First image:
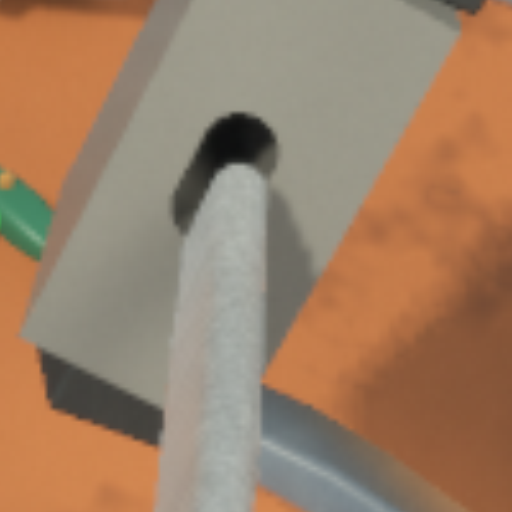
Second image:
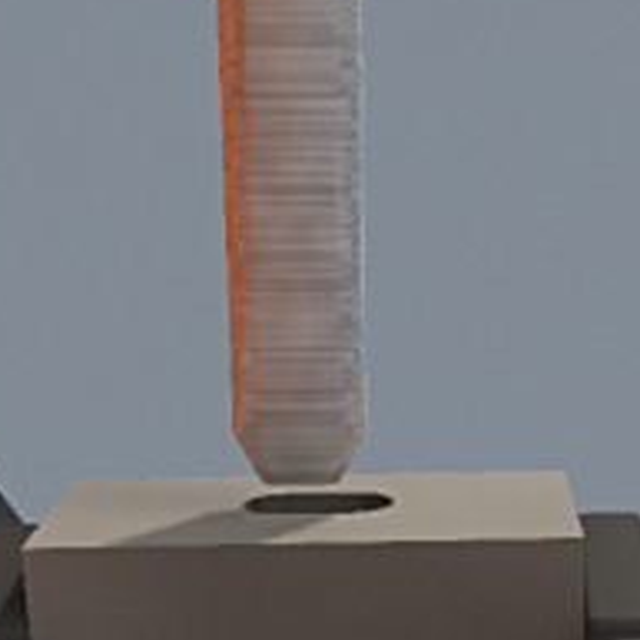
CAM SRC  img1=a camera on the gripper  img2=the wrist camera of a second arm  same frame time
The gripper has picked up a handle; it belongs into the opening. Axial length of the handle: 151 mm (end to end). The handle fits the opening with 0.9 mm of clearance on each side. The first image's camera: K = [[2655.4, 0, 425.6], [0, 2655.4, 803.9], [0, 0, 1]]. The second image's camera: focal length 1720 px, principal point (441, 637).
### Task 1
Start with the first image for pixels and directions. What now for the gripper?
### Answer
Twist the handle 3° clockwise, as seen from its back end. Move the handle 1.5 mm toward the viewer. Then guide it straight in.
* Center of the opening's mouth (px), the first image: (224, 180)
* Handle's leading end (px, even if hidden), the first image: (225, 205)
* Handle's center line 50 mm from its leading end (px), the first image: (208, 453)
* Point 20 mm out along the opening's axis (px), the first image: (212, 268)
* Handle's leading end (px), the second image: (300, 480)
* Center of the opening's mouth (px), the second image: (318, 503)
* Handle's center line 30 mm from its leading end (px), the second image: (291, 93)
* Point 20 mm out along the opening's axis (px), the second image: (307, 255)
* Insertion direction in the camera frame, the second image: [0.02, 0.94, 0.34]
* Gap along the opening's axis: 2.1 mm
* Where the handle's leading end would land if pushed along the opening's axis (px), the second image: (302, 506)
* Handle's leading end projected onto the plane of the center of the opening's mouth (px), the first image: (227, 197)

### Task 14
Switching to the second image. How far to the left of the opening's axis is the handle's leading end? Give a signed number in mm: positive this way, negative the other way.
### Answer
+1.3
